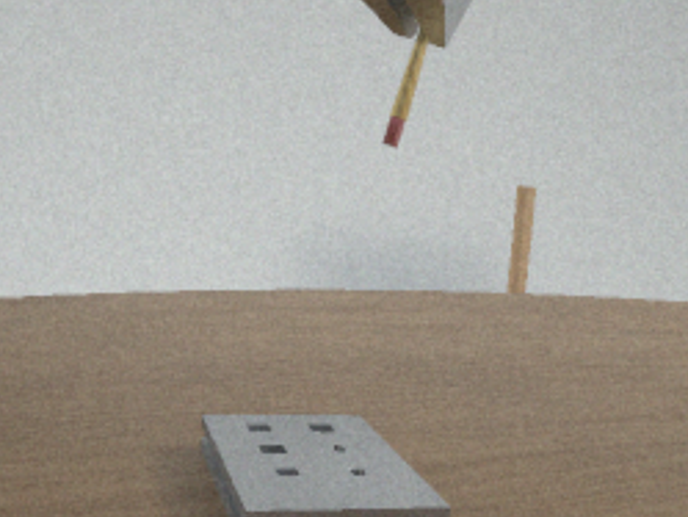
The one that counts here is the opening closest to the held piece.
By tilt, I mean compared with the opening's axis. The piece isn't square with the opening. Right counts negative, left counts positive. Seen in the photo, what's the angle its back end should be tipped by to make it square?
13°
